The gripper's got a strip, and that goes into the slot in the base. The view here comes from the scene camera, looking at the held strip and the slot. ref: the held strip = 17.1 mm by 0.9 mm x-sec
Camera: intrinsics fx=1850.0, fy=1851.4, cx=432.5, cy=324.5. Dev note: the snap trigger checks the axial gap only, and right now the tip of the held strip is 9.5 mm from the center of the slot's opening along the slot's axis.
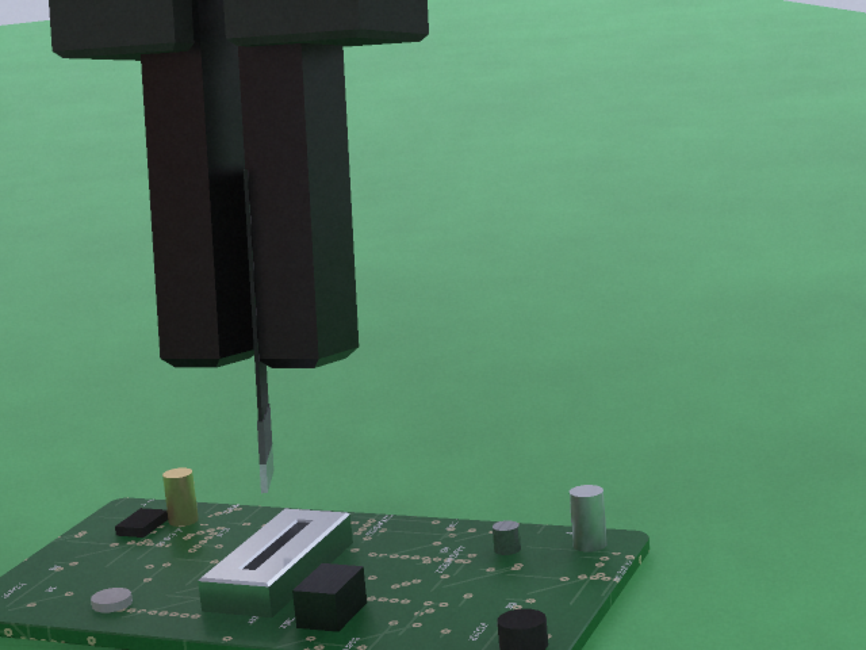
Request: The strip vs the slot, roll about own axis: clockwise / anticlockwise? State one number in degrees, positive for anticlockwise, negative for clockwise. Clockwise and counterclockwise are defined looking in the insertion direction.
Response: 24

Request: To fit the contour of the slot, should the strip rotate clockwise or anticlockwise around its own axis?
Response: Clockwise

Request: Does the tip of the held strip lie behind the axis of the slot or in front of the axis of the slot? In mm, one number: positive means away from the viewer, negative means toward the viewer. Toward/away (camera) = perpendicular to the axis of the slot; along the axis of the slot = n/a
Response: 0.1

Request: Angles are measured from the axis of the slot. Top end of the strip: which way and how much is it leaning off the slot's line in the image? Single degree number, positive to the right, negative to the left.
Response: 3°

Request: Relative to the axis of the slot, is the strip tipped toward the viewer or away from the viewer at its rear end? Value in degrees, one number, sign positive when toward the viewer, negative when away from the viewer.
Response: -9

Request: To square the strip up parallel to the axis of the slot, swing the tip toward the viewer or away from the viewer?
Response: Away

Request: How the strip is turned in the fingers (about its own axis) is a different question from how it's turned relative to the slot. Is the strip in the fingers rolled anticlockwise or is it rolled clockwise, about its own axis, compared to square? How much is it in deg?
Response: Anticlockwise, 24 degrees

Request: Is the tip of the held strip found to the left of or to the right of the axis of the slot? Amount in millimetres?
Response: Left, 0.2 mm
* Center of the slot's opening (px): (276, 543)
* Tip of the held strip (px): (267, 481)
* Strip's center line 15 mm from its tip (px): (261, 377)
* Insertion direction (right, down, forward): [0.09, 0.96, 0.26]
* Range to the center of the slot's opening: 27.0 cm
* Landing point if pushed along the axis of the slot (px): (274, 543)
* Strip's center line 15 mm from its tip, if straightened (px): (256, 381)
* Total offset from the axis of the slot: 0.3 mm
